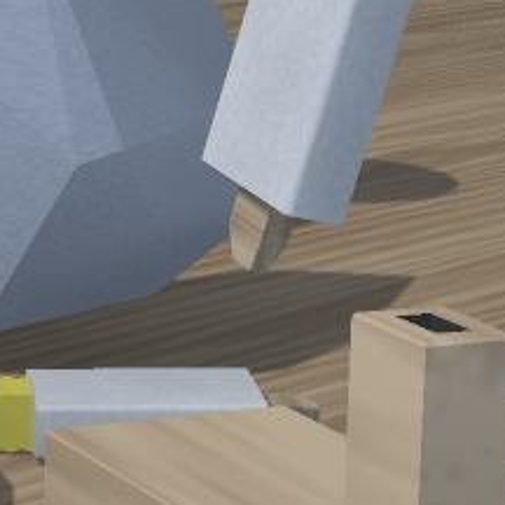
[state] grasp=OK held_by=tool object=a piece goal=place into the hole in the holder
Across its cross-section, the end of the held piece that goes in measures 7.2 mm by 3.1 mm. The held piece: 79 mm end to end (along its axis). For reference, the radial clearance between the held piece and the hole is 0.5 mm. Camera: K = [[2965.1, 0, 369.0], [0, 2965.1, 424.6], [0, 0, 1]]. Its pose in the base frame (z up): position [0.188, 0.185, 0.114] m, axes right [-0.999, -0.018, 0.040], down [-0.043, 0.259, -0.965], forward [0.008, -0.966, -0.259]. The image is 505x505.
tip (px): (248, 265)
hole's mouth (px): (433, 323)
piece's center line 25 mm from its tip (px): (319, 32)
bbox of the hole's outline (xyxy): [395, 313, 472, 333]
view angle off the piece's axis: 79°
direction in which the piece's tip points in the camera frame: [-0.30, 0.93, 0.24]
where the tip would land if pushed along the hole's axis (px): (247, 298)
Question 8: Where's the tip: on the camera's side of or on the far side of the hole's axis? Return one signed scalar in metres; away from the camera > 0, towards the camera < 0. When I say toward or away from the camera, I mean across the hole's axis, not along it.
0.008
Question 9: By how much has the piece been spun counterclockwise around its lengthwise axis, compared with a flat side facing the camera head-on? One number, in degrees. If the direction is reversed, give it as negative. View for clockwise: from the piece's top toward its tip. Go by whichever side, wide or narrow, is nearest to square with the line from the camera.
31
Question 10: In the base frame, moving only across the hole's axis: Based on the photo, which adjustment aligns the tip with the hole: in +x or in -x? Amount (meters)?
-x, 0.019 m
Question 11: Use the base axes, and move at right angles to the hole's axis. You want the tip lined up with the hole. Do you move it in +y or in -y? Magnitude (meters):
+y, 0.008 m
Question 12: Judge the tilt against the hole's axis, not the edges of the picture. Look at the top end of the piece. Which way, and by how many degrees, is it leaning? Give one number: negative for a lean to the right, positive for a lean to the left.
-15°
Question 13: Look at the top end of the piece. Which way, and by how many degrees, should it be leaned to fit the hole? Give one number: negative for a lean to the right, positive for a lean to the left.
+15°
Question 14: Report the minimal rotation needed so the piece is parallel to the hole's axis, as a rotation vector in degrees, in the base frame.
[-1, 15, 0]
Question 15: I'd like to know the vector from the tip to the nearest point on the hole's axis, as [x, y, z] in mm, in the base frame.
[-19.1, 7.6, 0.0]
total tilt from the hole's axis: 15°
